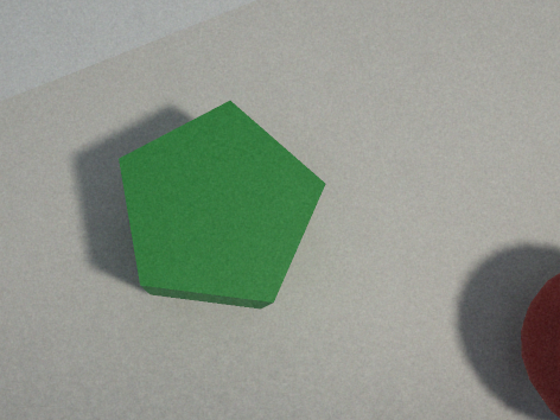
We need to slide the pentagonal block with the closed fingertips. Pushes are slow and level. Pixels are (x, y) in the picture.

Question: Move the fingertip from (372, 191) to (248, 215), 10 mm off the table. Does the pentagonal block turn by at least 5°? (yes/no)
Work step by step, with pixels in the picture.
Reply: In the picture, it goes mostly left.
The center of mass is at (215, 216). Projected to the push's height, it's at (215, 221).
The push's line passes through the center of mass.
Pushing left, through the center of mass, slides it with almost no turn.
Answer: no
